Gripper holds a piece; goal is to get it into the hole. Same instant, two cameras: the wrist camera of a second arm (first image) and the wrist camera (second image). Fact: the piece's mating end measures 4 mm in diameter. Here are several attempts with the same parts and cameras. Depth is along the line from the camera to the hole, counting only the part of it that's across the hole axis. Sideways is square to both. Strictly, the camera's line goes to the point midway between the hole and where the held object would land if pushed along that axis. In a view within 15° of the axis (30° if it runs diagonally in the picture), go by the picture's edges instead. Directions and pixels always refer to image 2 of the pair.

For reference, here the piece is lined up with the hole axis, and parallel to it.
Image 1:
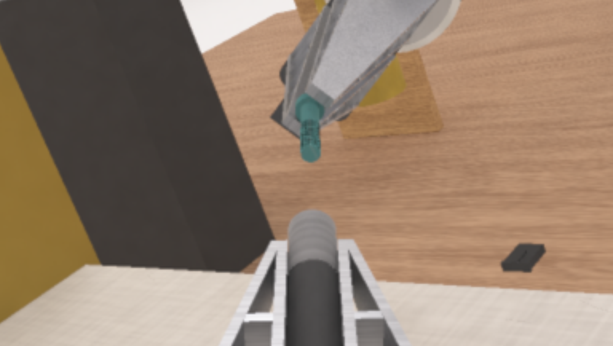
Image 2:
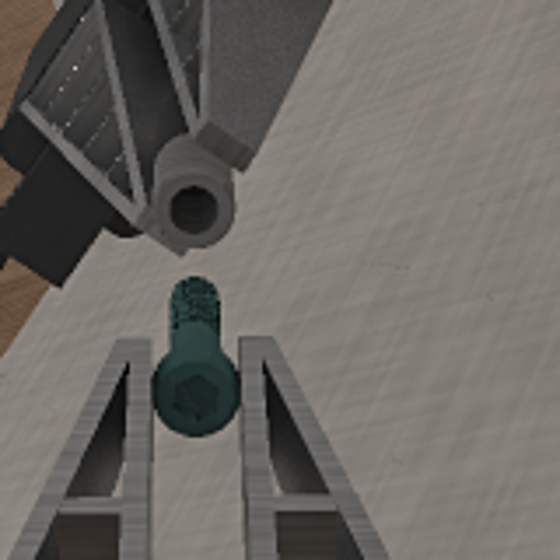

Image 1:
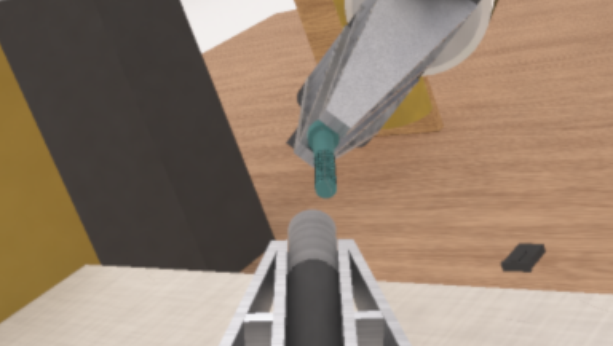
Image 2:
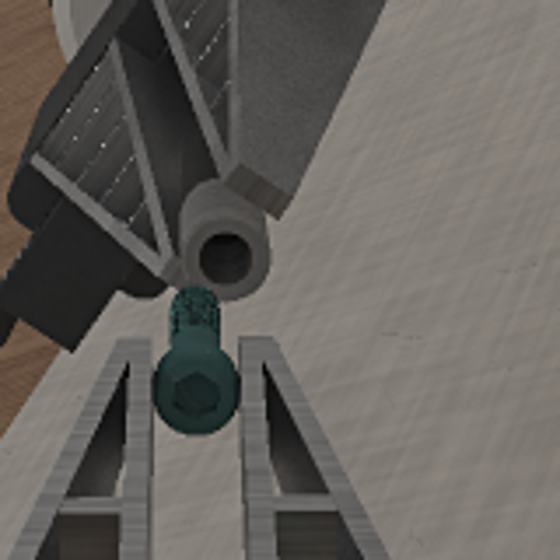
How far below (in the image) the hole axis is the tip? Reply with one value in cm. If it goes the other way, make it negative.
0.13

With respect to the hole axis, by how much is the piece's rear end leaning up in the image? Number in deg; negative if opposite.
0

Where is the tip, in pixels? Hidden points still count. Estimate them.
(195, 307)

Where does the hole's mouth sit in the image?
(225, 258)

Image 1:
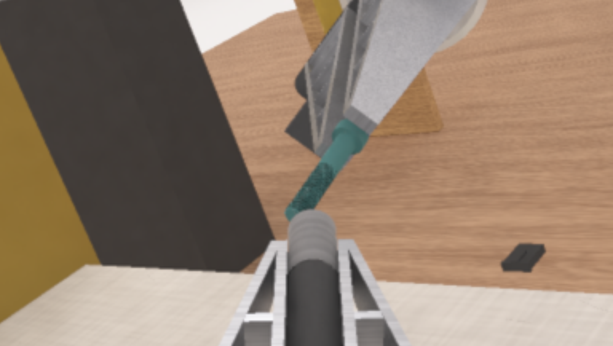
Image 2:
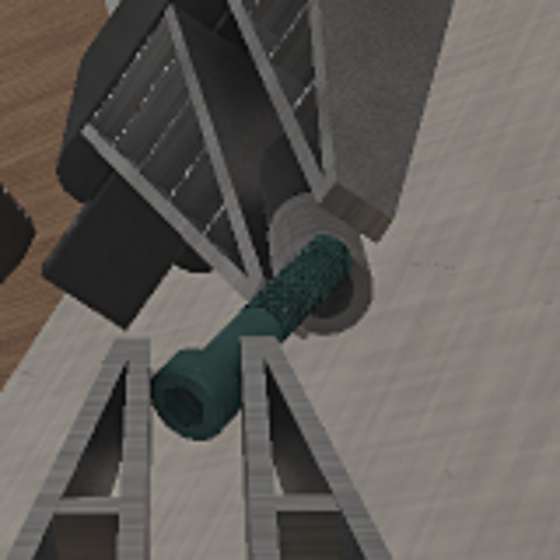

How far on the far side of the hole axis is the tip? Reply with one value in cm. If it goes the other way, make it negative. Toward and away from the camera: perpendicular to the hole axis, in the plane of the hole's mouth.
-0.31

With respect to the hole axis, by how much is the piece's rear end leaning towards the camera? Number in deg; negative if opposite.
-8

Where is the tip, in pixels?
(330, 255)

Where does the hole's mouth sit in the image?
(324, 290)

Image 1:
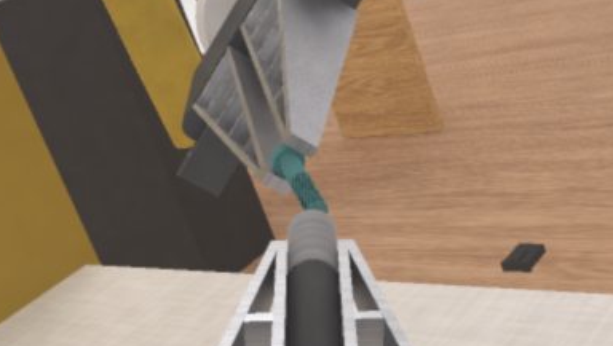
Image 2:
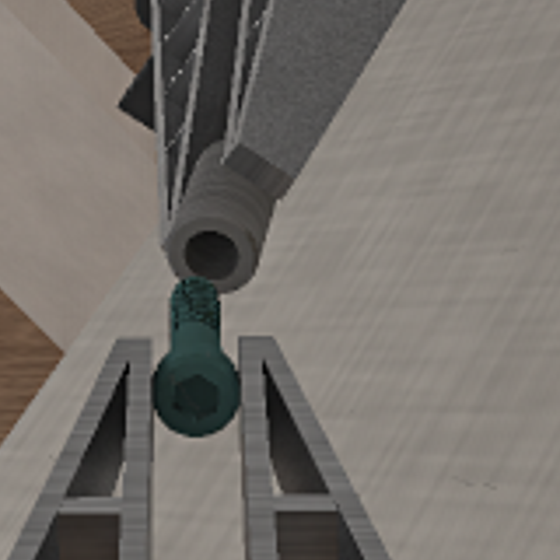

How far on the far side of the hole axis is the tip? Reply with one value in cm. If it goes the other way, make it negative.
0.10

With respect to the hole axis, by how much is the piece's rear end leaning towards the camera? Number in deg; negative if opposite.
14

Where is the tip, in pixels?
(194, 298)

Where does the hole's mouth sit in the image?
(211, 255)

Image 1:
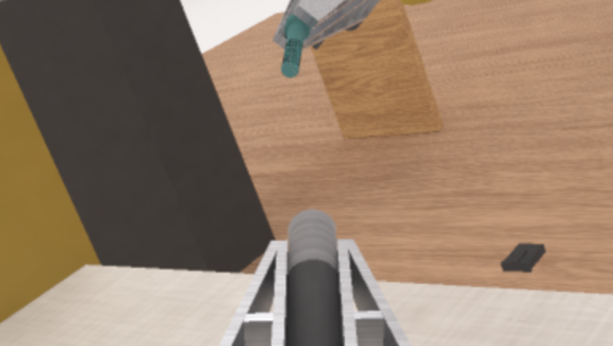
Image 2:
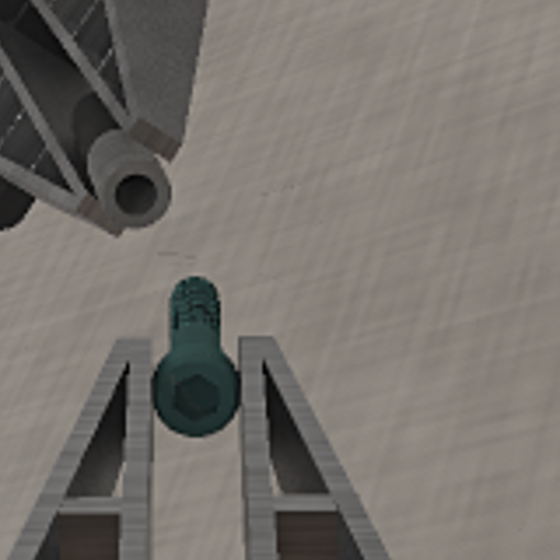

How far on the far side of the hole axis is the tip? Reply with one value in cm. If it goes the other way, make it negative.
-0.65

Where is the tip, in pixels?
(194, 298)

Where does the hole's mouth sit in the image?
(135, 194)
